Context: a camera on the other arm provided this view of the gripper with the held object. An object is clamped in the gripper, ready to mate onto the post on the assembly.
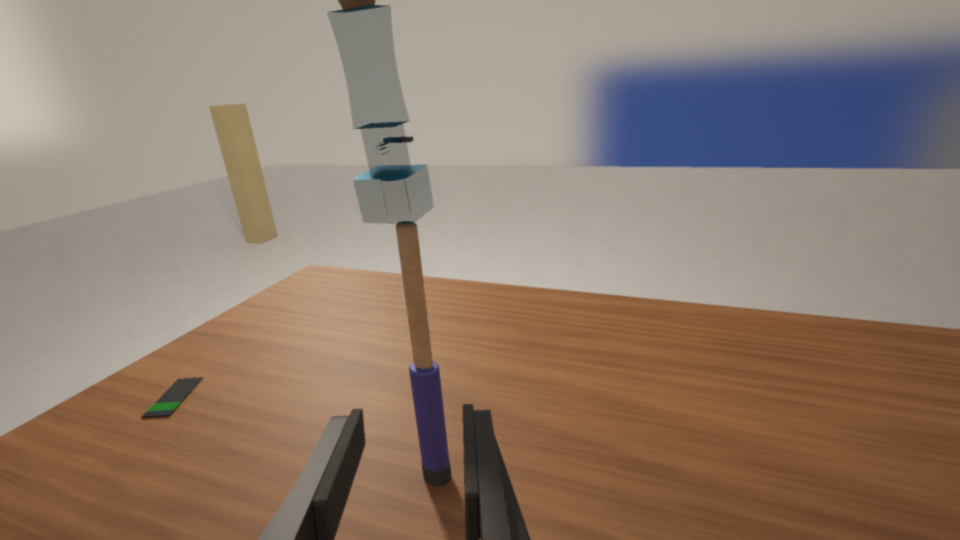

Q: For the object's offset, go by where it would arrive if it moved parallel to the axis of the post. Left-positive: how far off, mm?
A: 2 mm
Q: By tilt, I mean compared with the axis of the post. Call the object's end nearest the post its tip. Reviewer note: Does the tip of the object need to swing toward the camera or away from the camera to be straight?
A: The tip needs to swing 3.5° toward the camera.
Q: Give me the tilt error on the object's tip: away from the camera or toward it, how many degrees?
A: Away from the camera, 3.5°
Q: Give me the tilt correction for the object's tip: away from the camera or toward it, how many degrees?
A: Toward the camera, 3.5°
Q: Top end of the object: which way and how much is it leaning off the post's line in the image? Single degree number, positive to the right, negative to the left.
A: -3.5°
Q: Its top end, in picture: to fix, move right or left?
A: right
